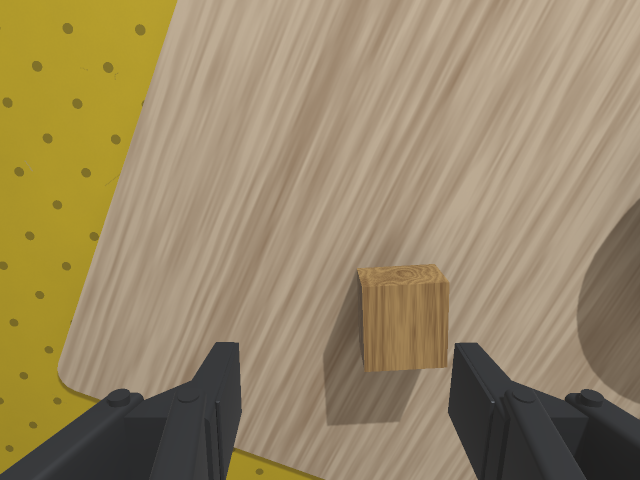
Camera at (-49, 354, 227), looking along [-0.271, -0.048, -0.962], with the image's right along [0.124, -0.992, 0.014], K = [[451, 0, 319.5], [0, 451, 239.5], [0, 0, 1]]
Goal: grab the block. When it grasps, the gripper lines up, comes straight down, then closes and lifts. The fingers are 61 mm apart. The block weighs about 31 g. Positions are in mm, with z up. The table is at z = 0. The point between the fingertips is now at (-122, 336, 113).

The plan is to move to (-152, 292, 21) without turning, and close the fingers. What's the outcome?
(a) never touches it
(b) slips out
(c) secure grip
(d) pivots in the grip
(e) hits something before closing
c

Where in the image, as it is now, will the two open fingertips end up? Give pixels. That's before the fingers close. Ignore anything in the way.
(350, 337) and (470, 337)

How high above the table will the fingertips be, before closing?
21 mm

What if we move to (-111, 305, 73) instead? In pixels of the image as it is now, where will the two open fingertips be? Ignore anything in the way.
(341, 298) and (505, 299)

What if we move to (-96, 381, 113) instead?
(77, 278) and (304, 279)

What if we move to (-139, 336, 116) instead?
(234, 434) and (442, 434)
